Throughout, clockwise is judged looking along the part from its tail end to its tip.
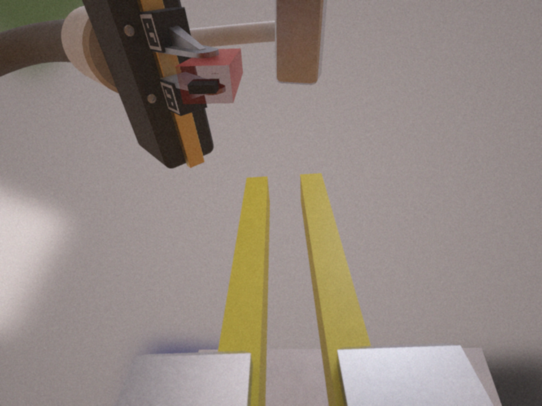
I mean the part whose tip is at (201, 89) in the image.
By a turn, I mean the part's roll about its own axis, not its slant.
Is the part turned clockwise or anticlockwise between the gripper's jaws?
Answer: Anticlockwise
